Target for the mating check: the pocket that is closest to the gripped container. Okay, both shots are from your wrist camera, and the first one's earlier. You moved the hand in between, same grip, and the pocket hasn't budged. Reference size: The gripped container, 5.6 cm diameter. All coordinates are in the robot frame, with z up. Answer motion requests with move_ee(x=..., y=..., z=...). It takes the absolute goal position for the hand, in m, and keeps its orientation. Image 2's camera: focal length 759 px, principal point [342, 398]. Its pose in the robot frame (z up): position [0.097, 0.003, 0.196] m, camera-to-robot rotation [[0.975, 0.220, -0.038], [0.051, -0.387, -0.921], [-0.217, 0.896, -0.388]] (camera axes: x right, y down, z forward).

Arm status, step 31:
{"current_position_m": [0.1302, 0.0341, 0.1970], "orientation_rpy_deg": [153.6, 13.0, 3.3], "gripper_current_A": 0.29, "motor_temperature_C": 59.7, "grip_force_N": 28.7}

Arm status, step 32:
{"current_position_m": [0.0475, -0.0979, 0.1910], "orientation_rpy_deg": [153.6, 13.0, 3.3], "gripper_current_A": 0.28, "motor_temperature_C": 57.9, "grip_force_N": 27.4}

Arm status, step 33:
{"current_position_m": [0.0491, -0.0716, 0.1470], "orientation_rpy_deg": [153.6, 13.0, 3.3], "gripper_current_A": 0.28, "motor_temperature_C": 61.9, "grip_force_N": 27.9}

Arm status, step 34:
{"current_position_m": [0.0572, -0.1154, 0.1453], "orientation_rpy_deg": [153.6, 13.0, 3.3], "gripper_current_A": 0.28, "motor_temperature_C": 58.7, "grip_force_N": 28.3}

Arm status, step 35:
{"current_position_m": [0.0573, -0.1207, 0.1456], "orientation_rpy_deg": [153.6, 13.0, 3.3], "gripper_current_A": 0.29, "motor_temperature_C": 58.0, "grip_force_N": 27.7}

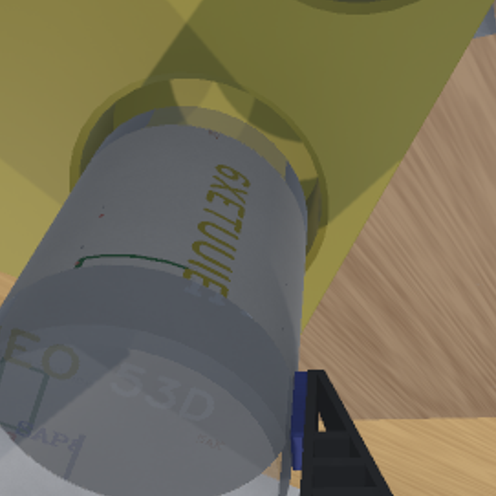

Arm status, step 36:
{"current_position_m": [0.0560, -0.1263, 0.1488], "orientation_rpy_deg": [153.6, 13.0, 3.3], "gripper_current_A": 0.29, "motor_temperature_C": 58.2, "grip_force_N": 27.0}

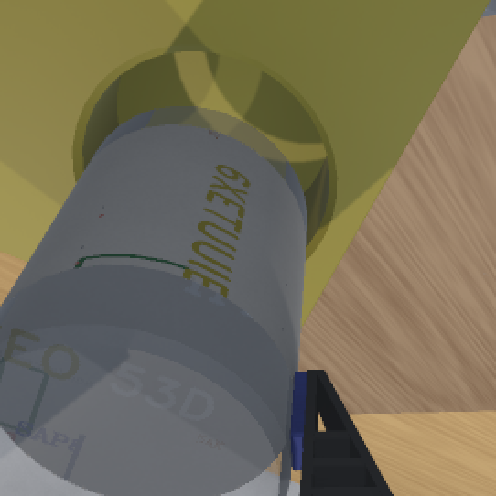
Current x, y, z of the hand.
[0.0560, -0.1263, 0.1488]
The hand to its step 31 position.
move_ee(x=0.1302, y=0.0341, z=0.1970)
